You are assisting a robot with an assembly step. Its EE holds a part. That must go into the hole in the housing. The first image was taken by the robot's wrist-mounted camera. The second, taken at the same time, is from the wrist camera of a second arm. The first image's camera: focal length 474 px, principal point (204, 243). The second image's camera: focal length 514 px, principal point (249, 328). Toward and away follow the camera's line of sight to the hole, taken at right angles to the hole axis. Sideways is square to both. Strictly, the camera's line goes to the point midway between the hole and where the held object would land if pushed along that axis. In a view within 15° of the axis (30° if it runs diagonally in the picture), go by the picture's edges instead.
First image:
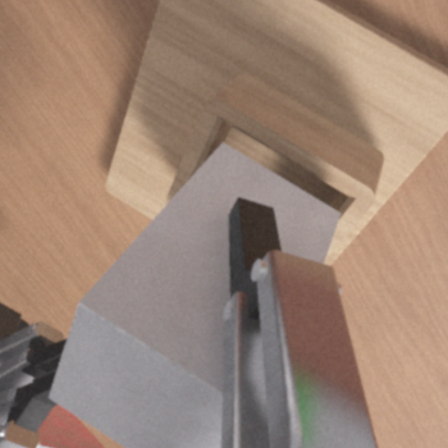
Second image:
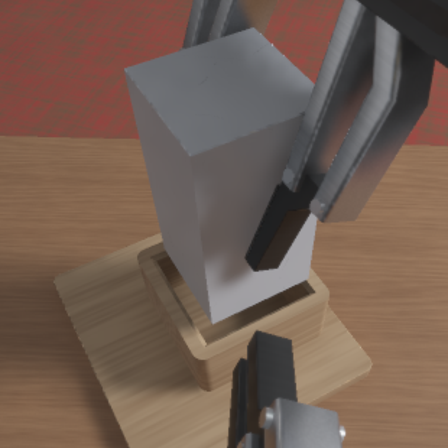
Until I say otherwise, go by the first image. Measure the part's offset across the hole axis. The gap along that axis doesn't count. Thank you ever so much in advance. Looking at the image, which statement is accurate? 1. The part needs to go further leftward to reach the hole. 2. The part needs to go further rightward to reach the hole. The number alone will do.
1
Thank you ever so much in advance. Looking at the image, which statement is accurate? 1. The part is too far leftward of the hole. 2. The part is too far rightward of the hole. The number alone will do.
2
